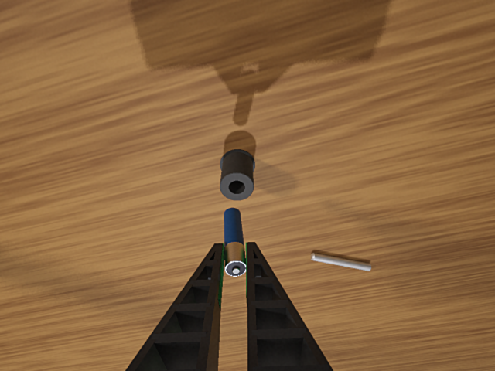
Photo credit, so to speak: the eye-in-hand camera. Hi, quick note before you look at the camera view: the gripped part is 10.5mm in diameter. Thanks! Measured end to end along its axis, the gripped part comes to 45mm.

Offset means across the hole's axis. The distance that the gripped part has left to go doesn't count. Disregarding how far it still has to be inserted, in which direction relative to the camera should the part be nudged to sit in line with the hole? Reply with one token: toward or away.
away
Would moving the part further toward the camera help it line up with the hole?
No
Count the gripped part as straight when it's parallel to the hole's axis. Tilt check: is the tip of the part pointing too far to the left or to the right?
left
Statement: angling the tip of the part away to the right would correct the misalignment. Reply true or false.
true
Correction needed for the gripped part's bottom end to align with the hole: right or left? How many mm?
right, 2.3 mm
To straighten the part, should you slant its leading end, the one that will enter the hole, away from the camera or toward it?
toward
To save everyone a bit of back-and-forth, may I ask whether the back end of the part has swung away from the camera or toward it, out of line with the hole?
Toward
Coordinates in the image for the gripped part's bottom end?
(232, 214)
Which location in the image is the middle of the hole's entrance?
(236, 187)
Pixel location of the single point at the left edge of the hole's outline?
(228, 187)
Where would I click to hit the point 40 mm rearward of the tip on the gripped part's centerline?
(235, 262)
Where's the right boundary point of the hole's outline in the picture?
(245, 187)
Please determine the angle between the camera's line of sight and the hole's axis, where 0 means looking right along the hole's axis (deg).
34.8 degrees
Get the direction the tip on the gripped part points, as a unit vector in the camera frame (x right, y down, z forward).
[-0.10, -0.52, 0.85]
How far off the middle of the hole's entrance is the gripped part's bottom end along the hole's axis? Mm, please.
31.9 mm
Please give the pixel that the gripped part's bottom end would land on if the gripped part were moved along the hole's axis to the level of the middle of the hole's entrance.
(233, 184)
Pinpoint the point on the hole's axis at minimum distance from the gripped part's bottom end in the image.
(235, 216)
